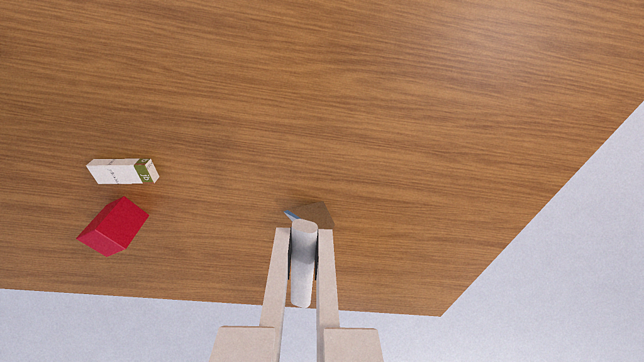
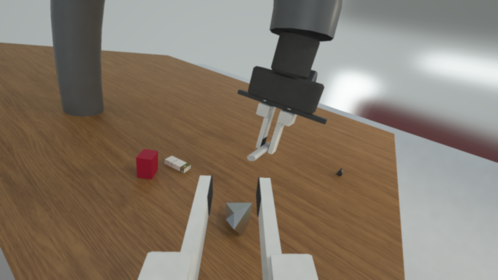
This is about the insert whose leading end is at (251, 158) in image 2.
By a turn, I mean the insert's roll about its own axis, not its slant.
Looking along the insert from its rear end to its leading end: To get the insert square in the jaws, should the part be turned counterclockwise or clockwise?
Counterclockwise
